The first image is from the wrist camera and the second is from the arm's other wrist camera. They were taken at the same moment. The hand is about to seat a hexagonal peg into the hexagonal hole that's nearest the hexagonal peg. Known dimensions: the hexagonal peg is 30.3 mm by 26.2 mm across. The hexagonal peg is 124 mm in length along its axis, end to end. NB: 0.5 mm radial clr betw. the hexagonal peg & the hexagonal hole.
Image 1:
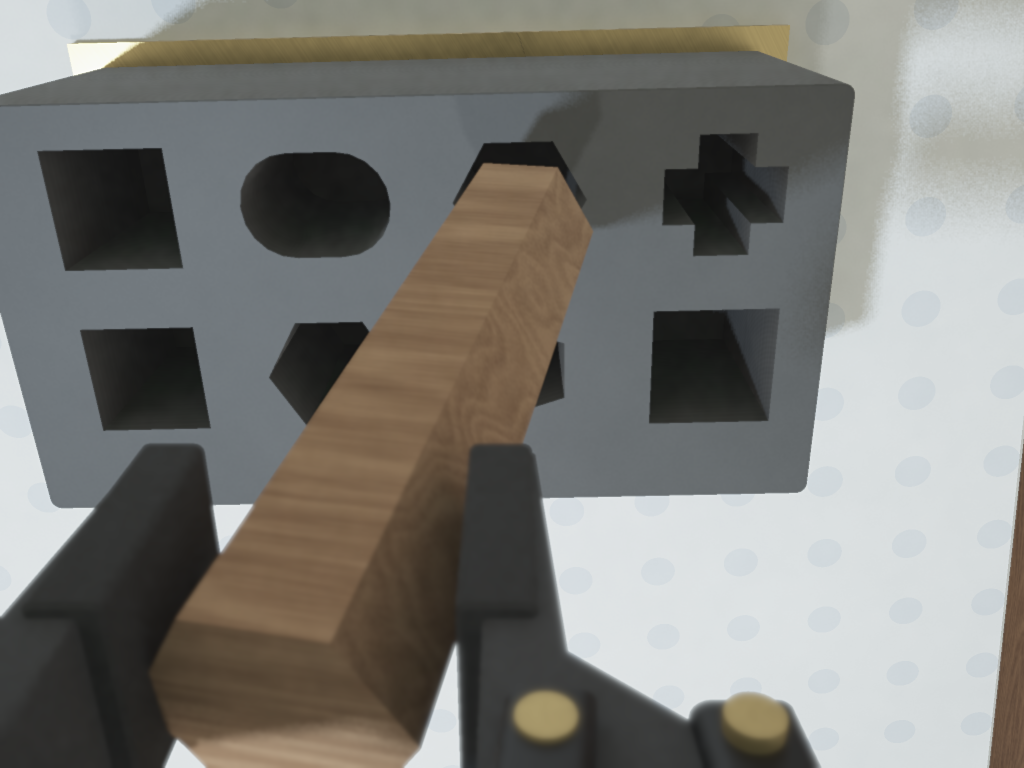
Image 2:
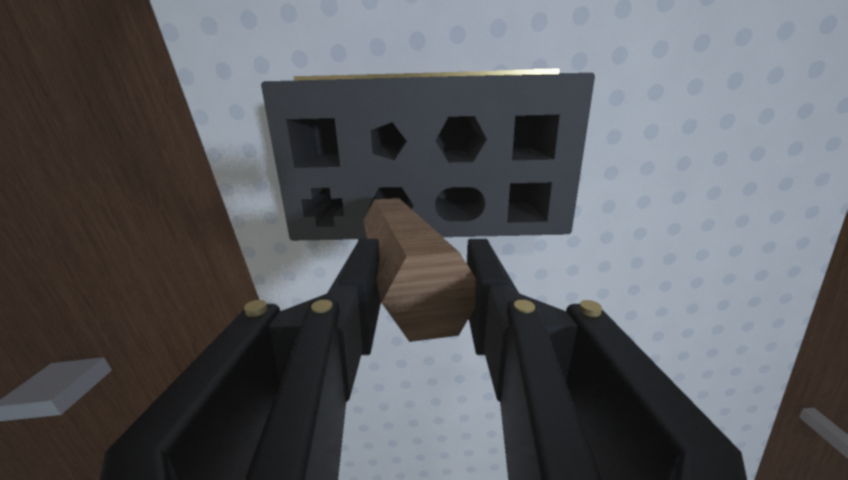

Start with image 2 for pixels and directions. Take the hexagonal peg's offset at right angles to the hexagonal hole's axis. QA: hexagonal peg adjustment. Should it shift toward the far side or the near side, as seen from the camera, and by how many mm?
Near side, 0.9 mm
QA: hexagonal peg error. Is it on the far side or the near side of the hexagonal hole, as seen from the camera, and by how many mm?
Far side, 0.9 mm
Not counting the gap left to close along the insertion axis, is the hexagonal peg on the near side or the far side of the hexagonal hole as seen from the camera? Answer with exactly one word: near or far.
far
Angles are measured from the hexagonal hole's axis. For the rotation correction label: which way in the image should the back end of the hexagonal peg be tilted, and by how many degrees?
Left, 9°
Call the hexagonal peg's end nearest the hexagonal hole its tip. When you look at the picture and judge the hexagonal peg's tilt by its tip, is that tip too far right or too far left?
The tip is too far left.
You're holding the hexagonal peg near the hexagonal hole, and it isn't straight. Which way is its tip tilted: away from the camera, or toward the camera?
away
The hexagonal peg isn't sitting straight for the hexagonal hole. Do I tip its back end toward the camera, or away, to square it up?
Away
